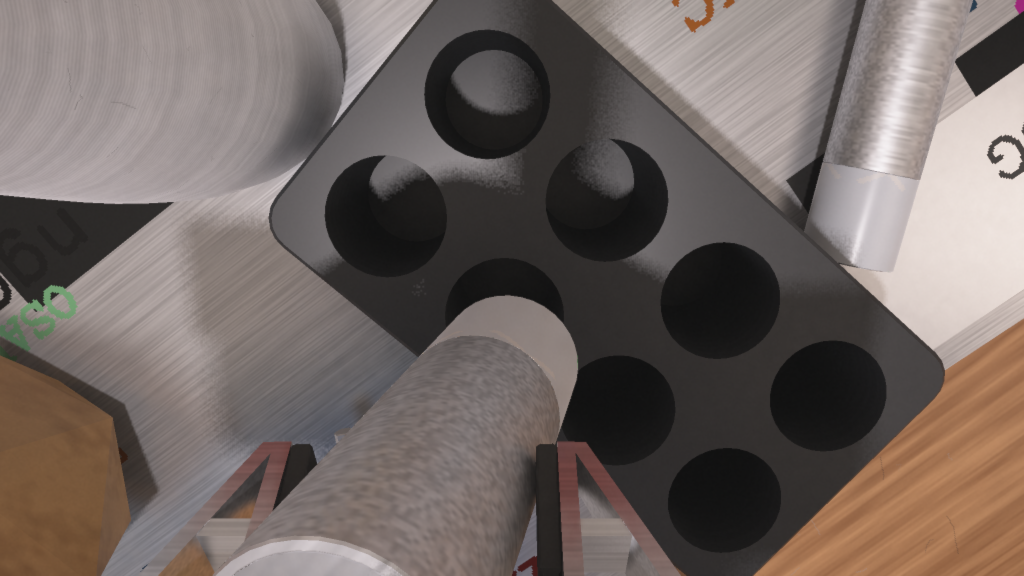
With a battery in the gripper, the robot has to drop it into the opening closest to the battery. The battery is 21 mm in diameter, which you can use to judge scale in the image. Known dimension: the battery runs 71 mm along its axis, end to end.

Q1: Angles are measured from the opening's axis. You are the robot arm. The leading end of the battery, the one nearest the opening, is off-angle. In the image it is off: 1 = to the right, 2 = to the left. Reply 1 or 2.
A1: 1

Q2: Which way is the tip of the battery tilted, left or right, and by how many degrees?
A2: Right, 10 degrees

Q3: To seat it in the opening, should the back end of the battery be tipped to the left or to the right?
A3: right

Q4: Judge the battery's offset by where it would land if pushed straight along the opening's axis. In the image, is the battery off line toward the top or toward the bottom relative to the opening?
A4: Toward the top

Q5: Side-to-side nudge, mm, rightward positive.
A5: -1.2 mm

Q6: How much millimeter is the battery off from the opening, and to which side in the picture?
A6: 1.2 mm to the right

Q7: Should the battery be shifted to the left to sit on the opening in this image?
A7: Yes

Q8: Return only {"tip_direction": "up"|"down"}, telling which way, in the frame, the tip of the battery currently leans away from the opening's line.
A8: {"tip_direction": "up"}

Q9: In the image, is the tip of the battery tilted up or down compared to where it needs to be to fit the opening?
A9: up
